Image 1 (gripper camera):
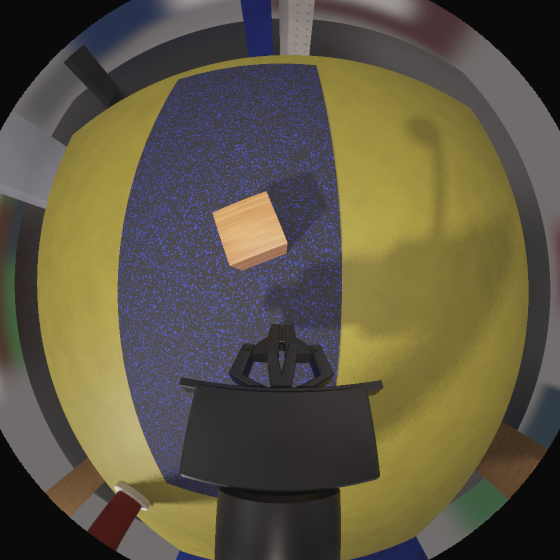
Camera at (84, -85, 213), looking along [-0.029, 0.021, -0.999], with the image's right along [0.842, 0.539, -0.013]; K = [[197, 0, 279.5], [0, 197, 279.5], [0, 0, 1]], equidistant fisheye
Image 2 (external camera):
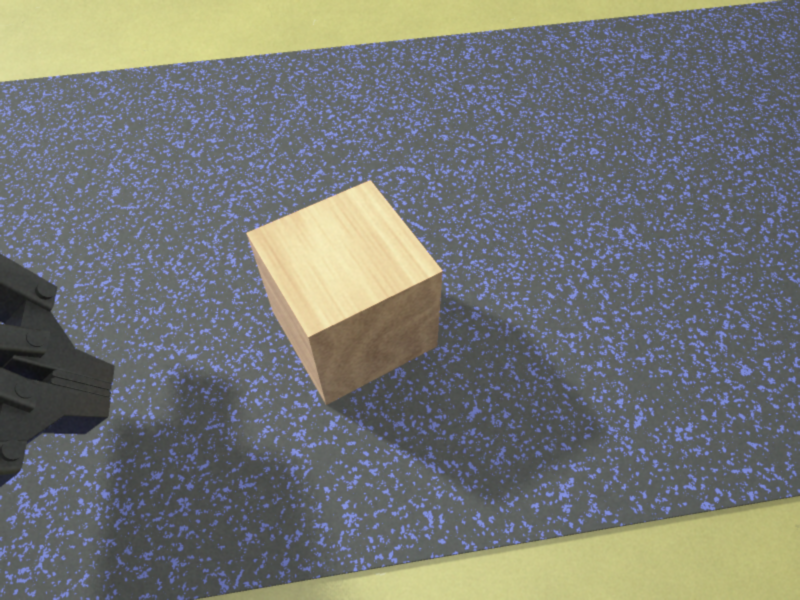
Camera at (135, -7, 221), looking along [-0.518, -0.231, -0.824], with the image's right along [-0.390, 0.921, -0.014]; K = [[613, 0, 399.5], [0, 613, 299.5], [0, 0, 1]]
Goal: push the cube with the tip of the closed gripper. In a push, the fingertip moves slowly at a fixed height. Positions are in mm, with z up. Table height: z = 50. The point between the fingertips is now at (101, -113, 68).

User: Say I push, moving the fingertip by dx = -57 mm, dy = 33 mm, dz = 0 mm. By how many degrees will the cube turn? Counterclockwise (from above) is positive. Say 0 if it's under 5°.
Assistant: -25
